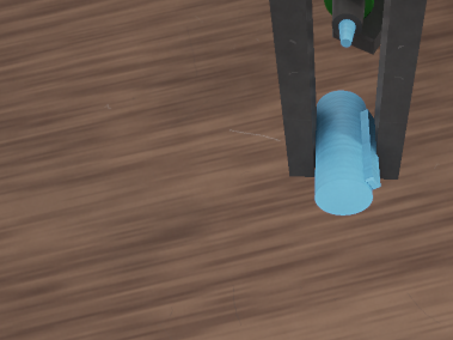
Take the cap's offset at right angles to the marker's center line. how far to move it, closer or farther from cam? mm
farther, 1.5 mm
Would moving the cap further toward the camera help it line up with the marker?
No
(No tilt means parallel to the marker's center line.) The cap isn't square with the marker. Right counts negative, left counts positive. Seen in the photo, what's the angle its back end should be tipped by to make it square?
4°
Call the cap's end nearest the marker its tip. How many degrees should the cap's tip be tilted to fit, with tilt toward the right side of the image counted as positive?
4°
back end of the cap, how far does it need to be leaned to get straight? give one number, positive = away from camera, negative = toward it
+10°
